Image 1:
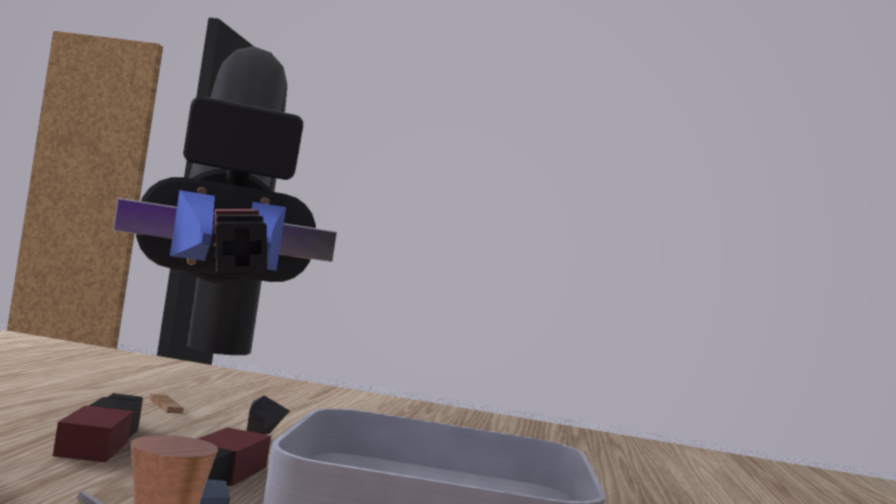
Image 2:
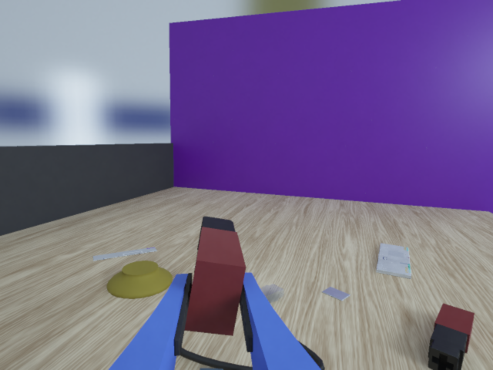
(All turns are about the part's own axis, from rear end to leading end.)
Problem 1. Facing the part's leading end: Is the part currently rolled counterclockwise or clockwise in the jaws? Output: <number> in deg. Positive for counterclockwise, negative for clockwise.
9.3
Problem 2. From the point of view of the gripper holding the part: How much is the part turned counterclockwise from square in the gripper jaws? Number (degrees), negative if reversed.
-9.3
